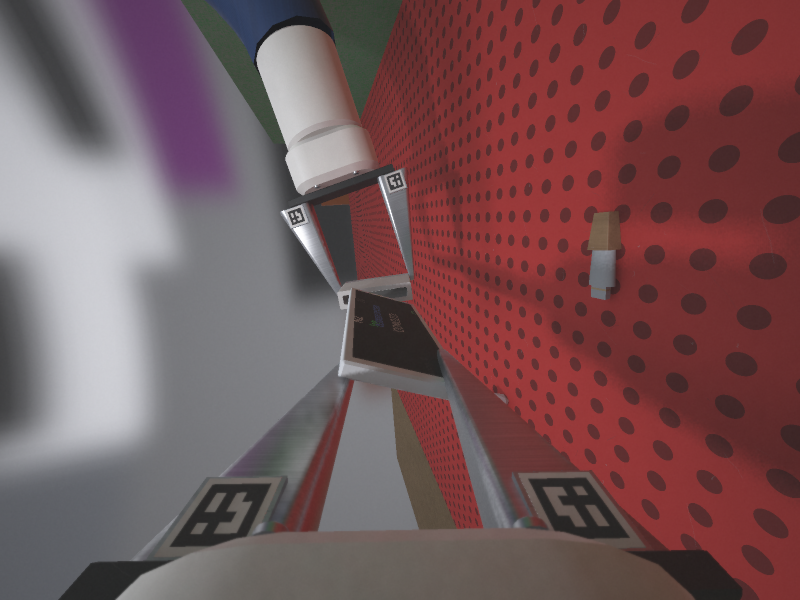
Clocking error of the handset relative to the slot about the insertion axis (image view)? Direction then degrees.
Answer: CW 25 deg
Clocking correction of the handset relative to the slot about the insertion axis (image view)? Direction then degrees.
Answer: CCW 25 deg
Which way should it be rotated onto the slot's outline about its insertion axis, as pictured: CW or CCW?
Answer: CCW
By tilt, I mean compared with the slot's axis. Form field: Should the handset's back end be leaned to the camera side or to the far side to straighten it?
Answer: The back end should be leaned 3° to the far side.
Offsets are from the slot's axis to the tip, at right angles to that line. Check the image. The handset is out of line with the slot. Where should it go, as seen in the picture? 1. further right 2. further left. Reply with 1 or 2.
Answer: 2
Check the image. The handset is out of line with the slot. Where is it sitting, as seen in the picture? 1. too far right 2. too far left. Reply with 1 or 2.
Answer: 1
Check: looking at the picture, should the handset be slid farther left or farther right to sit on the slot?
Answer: Farther left
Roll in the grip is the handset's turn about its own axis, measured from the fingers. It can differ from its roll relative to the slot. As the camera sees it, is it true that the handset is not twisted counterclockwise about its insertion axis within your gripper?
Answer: Yes
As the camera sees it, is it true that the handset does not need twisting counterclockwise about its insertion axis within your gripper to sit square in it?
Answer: No
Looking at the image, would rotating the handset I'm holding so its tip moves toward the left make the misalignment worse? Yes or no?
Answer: Yes
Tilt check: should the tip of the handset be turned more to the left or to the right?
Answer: right
